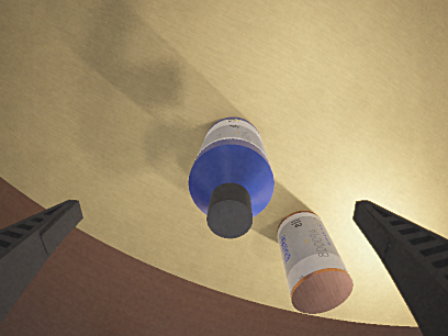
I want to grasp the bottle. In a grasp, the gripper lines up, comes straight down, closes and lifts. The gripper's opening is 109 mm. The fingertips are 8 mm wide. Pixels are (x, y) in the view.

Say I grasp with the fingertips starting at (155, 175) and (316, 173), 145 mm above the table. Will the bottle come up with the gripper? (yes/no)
no
